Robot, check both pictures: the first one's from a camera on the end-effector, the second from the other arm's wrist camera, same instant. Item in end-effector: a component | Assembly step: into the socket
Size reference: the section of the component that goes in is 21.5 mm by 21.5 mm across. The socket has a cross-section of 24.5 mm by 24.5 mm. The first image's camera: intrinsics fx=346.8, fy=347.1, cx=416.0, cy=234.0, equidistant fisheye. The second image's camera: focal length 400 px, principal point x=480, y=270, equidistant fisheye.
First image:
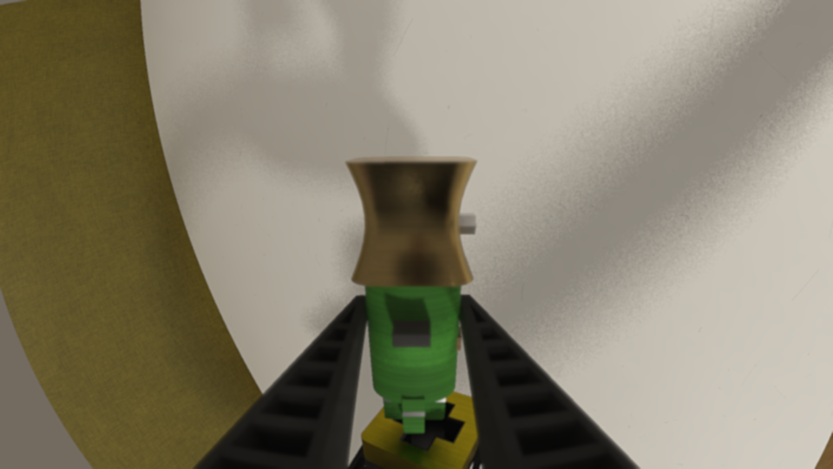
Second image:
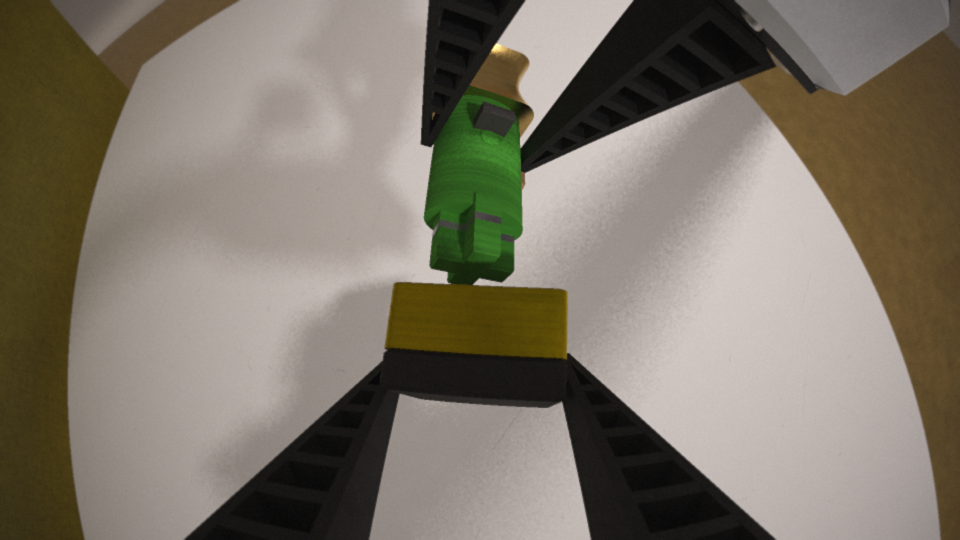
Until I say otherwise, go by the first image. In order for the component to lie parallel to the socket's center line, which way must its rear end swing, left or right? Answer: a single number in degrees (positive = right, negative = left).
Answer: 1
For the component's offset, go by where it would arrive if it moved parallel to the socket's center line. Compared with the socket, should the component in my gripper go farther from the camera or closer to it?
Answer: It should go farther from the camera.
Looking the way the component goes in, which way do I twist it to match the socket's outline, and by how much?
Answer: Clockwise, 26°
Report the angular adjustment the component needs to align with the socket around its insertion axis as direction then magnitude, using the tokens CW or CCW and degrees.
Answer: CW 26
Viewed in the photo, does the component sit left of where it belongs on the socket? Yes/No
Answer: Yes
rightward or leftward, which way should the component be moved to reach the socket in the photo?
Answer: rightward
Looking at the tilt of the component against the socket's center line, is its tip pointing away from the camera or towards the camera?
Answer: Towards
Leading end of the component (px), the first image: x=414, y=413
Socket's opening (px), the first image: x=428, y=421
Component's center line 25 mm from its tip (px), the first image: x=413, y=360
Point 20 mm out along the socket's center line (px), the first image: x=430, y=388
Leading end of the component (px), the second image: x=471, y=271
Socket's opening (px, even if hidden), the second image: x=484, y=310
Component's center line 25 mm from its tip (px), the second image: x=475, y=194
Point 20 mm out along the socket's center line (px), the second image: x=489, y=242
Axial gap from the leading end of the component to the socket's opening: 9 mm
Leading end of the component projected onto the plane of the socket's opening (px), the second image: x=468, y=304
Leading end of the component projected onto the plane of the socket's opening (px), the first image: x=414, y=427
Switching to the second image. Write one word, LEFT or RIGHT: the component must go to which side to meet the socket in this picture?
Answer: RIGHT
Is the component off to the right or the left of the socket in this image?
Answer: The left
